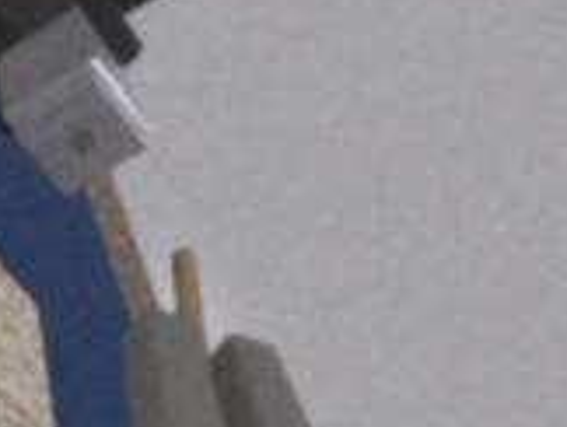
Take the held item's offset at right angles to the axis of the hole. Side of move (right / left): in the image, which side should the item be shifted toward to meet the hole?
Left
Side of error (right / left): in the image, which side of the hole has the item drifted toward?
Right
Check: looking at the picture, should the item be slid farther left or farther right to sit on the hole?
Farther left
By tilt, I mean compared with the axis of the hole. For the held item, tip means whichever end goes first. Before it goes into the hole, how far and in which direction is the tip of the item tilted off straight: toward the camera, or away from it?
6° away from the camera
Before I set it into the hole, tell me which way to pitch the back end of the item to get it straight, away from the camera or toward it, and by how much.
Away from the camera by 6°
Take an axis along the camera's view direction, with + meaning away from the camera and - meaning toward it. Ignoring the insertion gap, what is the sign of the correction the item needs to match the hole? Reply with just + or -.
-
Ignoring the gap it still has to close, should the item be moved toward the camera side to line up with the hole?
Yes
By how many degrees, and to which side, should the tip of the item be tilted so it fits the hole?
7° to the left
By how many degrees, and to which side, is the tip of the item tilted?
7° to the right
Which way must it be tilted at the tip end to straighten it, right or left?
left
